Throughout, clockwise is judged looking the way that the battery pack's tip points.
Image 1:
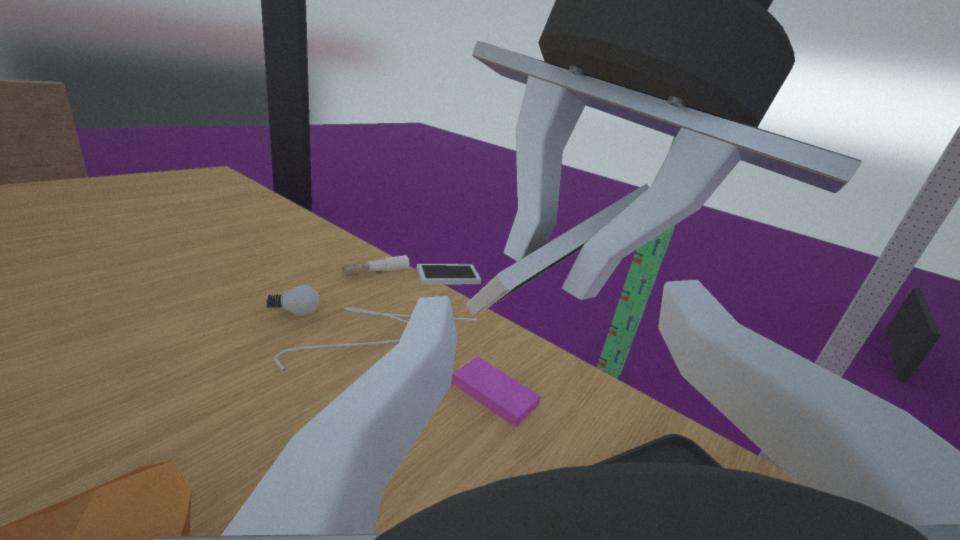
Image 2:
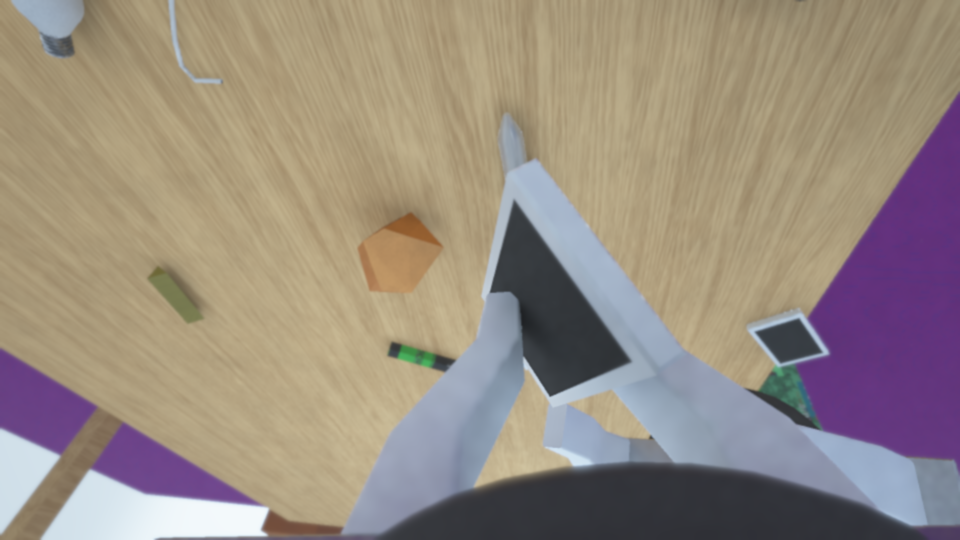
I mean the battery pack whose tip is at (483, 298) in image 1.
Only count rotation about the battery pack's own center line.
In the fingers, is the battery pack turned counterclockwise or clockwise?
counterclockwise
